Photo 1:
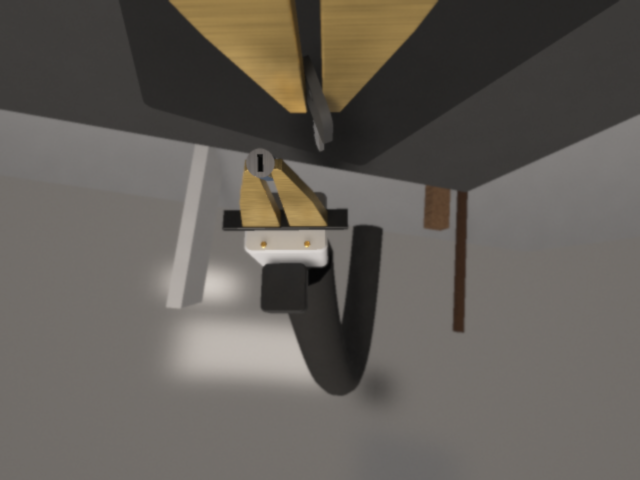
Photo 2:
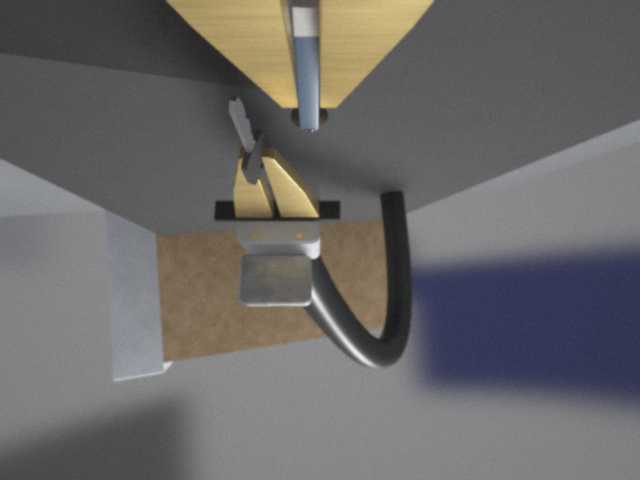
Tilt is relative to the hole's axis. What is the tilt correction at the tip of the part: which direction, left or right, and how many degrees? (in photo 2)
Right, 2°

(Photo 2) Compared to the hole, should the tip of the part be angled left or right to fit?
Right.

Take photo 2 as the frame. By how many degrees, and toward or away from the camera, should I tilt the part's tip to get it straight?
7 degrees, away from the camera.

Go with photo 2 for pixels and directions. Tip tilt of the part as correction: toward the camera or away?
As correction, the tip should be tilted 7° away from the camera.

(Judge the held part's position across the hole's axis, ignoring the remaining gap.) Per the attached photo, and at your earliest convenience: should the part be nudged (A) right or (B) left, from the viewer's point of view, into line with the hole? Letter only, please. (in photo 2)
A

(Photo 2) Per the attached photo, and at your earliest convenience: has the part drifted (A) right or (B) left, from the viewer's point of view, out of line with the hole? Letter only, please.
B

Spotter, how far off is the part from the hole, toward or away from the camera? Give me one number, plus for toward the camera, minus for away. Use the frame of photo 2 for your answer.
-13.6 mm

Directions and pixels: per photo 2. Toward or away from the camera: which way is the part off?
Away from the camera
